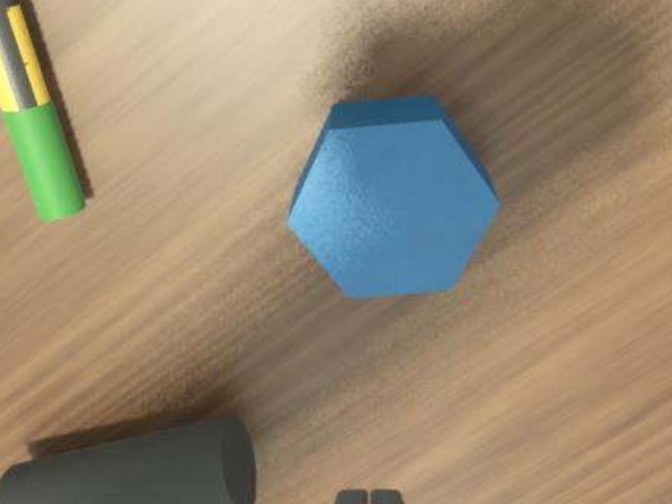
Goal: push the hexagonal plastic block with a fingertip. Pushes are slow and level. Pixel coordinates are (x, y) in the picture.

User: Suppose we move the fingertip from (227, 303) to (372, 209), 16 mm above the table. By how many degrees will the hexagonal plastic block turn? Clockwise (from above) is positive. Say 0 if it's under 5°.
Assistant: 0
